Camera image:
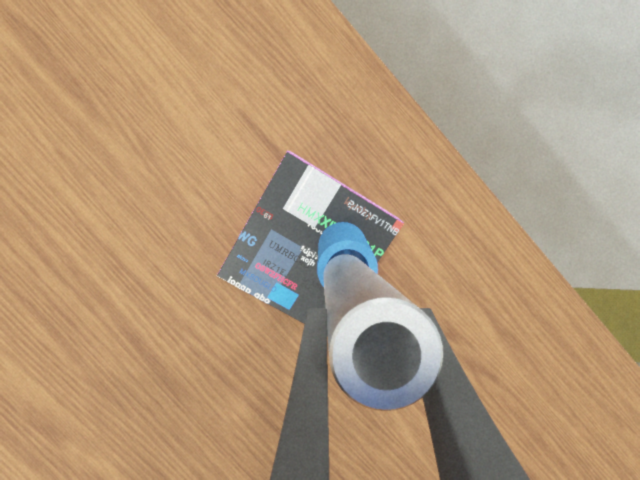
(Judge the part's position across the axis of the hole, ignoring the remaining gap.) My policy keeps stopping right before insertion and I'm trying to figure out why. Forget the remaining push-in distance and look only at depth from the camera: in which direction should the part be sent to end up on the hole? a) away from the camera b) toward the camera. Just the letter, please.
b
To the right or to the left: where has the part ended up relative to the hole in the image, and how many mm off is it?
To the left, 2 mm
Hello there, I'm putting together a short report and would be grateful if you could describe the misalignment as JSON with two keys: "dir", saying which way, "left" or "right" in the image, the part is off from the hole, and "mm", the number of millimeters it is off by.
{"dir": "left", "mm": 2}
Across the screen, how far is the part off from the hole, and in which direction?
2 mm to the left
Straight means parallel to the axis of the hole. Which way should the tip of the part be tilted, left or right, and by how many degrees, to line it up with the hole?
Right, 3 degrees
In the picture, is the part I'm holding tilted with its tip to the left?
Yes
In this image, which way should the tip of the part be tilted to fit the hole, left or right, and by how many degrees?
Right, 3 degrees
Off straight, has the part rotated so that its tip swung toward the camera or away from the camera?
Away from the camera
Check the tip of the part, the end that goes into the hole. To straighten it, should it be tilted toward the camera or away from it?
Toward the camera
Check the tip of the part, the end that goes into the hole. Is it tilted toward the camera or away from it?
Away from it
